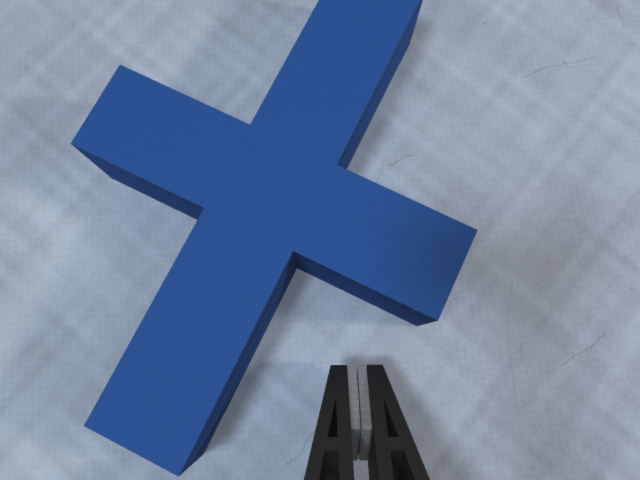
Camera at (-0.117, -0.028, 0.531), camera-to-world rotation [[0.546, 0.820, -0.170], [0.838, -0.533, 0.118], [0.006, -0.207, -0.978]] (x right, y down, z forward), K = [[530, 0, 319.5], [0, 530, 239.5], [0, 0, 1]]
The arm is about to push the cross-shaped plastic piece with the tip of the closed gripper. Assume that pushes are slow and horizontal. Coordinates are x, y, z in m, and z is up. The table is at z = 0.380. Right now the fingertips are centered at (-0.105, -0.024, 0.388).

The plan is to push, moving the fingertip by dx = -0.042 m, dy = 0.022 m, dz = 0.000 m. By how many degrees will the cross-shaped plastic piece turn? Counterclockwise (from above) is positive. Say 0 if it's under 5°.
21

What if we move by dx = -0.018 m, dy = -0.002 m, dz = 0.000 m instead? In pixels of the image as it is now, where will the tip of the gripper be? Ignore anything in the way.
(312, 327)

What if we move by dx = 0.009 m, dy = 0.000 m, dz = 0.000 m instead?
(374, 411)
